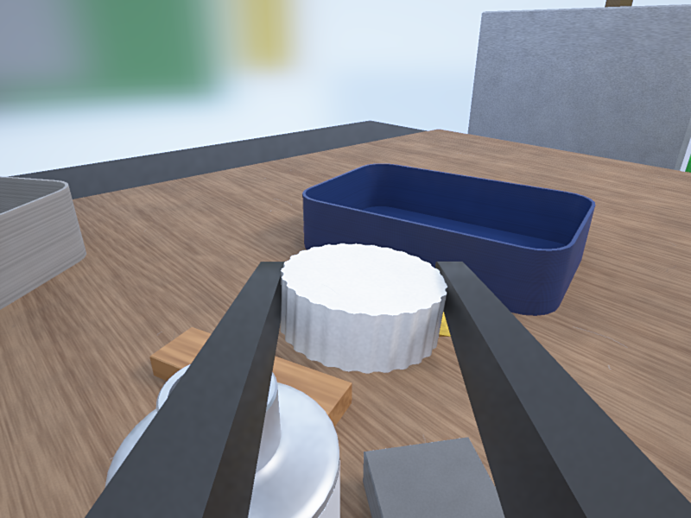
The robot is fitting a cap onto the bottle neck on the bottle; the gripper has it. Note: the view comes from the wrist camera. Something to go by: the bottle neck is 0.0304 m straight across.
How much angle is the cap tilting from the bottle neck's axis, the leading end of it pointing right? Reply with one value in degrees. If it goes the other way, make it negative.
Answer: -5

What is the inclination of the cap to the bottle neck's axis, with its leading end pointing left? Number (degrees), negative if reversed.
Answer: 5

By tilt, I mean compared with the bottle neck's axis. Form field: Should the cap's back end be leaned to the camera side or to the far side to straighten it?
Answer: The back end should be leaned 2° to the camera side.

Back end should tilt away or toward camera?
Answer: toward

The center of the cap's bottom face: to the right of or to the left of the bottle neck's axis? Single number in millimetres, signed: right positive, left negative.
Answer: 35.0

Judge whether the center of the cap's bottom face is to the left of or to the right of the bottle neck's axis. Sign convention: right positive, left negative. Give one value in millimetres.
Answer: 35.0

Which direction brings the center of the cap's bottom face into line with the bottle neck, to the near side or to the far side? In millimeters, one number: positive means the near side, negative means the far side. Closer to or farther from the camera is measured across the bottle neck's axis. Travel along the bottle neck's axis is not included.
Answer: -8.4

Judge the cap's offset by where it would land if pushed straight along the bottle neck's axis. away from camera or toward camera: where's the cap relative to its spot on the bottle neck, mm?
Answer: toward camera, 8.4 mm

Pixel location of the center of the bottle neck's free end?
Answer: [218, 389]

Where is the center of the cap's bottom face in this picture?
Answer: [358, 324]

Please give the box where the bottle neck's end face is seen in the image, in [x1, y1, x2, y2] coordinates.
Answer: [158, 355, 274, 433]

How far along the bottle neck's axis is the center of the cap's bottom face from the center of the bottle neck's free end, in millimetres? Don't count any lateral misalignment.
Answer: 22.2 mm

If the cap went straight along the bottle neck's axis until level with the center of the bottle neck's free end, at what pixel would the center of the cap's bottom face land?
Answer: [357, 398]

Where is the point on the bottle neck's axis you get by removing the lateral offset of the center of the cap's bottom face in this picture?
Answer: [207, 317]
